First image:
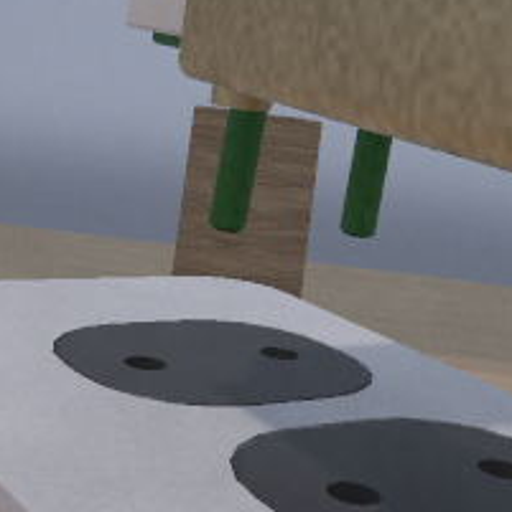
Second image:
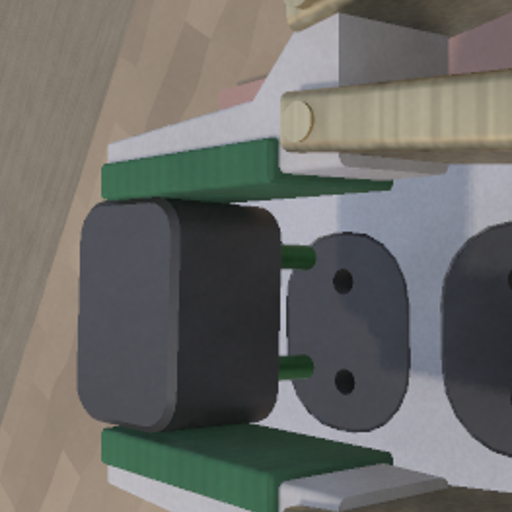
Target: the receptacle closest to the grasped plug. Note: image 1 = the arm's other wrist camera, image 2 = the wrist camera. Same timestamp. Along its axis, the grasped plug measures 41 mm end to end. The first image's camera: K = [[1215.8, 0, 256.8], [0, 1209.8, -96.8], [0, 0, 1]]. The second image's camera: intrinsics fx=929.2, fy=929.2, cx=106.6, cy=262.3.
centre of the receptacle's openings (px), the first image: (214, 358)
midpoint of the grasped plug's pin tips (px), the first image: (293, 231)
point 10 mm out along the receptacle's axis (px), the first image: (226, 272)
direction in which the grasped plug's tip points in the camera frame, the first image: [-0.19, 0.98, -0.05]
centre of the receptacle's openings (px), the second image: (343, 331)
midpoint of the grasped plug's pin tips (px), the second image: (307, 312)
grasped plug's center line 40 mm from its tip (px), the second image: (128, 312)
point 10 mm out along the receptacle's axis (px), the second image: (306, 333)
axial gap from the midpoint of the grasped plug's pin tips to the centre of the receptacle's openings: 16.2 mm
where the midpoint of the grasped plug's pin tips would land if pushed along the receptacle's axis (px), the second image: (369, 309)
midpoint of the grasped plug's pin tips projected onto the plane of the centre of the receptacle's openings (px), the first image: (275, 373)

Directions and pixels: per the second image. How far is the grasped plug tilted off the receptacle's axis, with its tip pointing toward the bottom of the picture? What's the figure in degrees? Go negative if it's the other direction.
1

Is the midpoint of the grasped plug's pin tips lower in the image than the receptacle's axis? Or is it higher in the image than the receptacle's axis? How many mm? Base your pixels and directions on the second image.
higher, 3.8 mm

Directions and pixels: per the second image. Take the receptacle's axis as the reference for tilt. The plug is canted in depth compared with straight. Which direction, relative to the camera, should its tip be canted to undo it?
Toward the camera

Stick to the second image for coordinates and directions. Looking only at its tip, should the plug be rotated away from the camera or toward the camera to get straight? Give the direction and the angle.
Toward the camera, 4°

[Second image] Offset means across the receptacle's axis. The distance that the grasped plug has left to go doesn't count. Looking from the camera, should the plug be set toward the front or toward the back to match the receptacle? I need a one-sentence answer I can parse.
It should be set toward the back.

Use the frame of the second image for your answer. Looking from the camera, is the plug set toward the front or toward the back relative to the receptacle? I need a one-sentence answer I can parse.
It is set toward the front.

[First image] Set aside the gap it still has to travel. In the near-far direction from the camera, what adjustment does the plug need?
Move it farther from the camera.

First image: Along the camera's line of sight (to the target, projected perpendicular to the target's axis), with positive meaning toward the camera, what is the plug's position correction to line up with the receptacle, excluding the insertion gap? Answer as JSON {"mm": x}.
{"mm": -2.5}
